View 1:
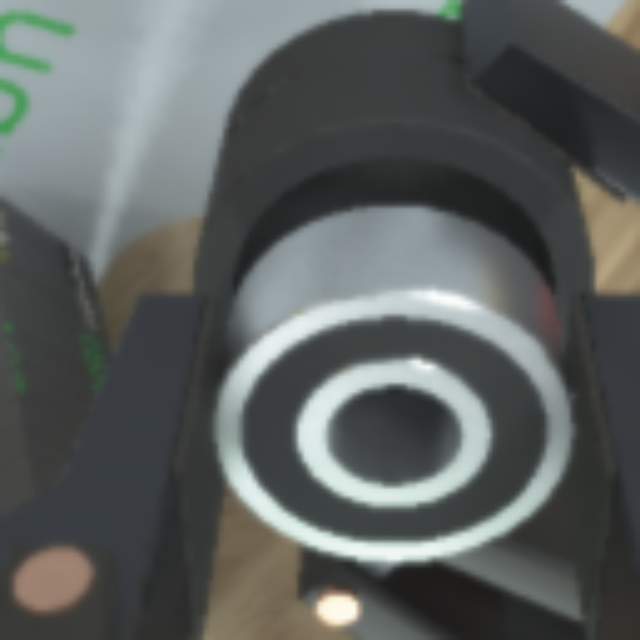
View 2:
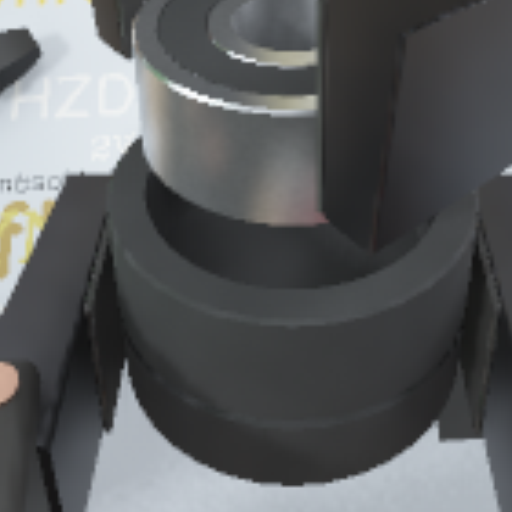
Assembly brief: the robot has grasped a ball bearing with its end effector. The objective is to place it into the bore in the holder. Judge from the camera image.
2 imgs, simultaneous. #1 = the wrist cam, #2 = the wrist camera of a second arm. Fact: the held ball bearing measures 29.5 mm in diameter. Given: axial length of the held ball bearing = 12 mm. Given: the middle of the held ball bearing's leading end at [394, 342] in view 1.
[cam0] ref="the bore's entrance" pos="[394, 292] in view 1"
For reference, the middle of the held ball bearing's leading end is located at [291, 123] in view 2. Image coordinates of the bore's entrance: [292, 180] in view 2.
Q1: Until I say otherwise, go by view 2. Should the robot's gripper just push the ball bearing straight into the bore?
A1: Yes. It's lined up and straight, so push it straight in.
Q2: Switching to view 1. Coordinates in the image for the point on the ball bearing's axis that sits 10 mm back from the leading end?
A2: [394, 421]
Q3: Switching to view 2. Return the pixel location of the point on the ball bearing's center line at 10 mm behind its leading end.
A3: [292, 37]
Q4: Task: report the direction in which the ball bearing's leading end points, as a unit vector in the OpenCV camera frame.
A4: [0.00, 0.86, 0.51]
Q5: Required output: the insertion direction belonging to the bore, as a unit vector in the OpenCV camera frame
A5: [0.00, 0.86, 0.51]
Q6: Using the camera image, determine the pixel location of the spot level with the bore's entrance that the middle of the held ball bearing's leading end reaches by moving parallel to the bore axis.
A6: [291, 180]
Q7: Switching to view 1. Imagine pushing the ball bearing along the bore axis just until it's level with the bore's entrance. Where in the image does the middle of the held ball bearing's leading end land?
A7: [393, 293]
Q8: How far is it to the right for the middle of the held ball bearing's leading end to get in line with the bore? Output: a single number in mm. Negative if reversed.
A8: 0.1
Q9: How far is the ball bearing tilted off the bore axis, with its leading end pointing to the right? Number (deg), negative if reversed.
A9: 0
